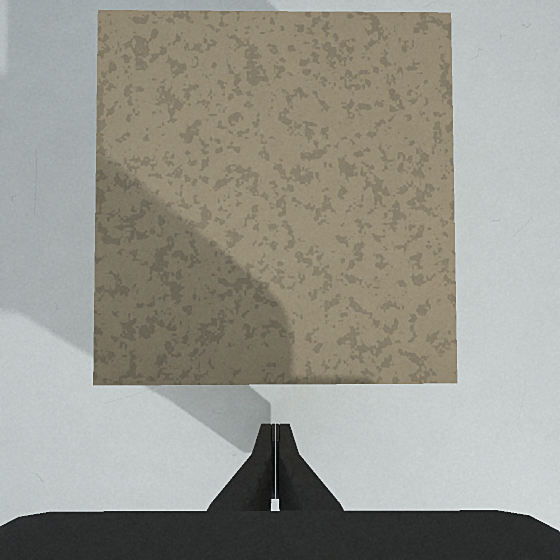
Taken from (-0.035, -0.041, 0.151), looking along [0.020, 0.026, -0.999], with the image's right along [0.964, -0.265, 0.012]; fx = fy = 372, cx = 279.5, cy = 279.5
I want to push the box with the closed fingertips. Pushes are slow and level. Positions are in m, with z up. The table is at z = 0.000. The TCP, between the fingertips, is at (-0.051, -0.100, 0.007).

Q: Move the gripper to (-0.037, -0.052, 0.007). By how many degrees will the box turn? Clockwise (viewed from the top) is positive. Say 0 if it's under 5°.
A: 0

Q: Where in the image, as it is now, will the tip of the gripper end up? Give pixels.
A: (276, 319)
